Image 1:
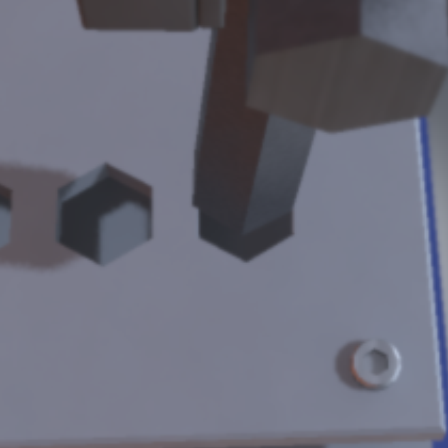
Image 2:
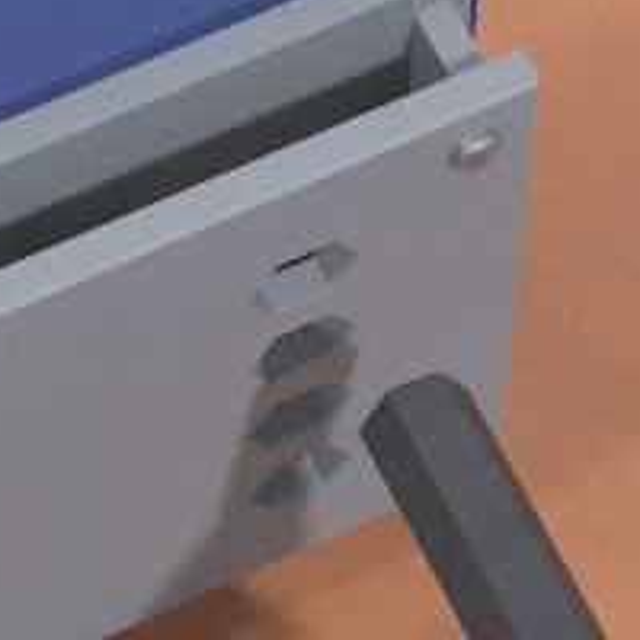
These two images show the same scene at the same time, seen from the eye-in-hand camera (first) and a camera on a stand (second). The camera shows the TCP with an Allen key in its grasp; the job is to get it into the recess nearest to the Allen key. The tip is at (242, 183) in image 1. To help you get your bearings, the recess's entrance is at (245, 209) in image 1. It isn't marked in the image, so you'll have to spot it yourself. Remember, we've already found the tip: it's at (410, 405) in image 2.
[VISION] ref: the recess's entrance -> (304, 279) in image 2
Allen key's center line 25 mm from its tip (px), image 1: (274, 32)
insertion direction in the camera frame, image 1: [-0.01, 0.50, 0.87]
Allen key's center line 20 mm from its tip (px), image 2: (531, 628)
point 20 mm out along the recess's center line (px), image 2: (424, 502)
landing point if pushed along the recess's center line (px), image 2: (335, 267)
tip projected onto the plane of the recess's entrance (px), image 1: (243, 238)
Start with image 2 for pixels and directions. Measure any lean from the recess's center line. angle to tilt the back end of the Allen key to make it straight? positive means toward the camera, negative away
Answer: -6°
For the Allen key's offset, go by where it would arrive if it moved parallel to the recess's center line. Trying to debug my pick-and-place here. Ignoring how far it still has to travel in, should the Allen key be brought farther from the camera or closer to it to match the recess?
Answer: Closer
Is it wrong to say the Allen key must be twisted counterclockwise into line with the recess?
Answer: No
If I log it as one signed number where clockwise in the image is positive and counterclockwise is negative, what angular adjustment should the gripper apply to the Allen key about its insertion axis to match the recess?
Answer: -3°
